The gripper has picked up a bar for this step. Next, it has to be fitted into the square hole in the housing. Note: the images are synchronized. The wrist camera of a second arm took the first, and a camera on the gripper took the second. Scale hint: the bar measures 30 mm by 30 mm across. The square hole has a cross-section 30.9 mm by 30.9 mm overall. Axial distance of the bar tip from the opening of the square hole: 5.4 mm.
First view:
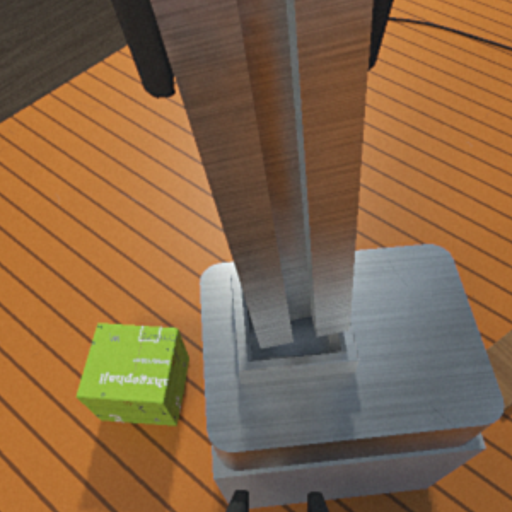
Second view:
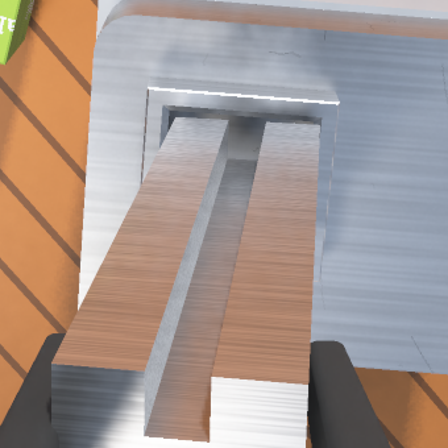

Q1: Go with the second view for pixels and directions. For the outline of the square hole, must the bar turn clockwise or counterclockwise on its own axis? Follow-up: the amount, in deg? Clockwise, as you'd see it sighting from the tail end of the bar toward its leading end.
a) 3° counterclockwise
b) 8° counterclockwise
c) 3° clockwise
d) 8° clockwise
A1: c
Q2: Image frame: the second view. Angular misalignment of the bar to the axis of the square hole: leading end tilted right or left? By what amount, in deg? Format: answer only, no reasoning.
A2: 6° right
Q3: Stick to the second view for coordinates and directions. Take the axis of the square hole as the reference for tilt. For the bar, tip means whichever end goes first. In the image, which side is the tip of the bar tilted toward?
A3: Right
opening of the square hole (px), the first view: (291, 314)
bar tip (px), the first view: (296, 302)
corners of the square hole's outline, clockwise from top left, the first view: (244, 283), (327, 275), (342, 348), (251, 357)
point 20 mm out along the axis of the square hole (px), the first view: (293, 279)
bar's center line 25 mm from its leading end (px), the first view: (290, 255)
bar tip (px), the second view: (245, 189)
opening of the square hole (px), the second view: (235, 186)
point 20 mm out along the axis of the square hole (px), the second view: (237, 220)
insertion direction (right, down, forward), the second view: [0.02, -0.21, 0.98]
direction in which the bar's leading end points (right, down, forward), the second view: [0.13, -0.21, 0.97]
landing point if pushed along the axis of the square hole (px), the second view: (244, 181)
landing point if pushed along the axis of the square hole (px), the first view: (296, 310)
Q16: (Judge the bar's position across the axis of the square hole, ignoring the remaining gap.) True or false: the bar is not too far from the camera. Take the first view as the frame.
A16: False
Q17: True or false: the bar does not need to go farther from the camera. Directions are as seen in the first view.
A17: True
